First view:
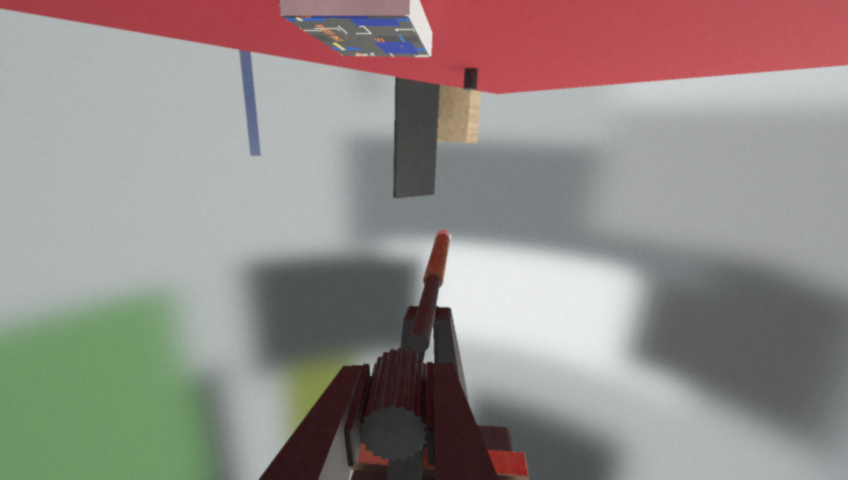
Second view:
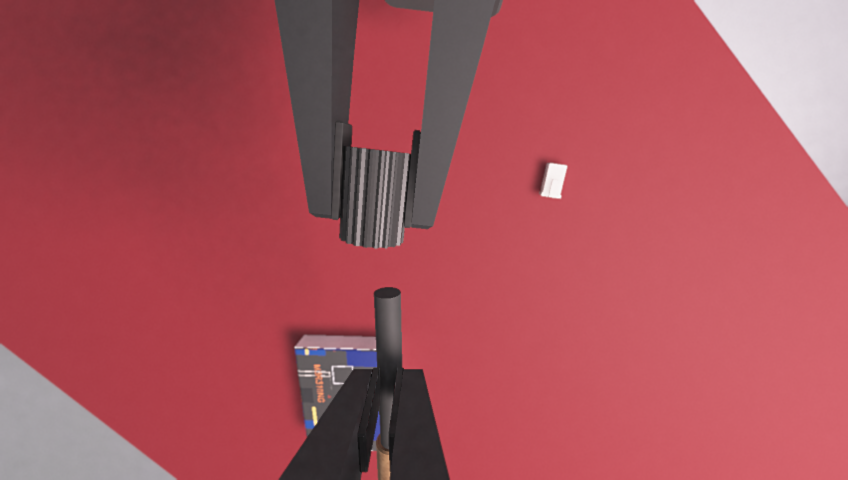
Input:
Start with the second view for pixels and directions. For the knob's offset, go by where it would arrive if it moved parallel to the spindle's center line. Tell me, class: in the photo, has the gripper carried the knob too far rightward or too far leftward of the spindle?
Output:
It has carried it too far leftward.
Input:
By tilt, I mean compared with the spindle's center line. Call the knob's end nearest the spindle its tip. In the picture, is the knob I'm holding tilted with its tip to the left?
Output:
Yes
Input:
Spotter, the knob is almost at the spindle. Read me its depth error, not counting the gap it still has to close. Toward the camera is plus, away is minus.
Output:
-0.8 mm
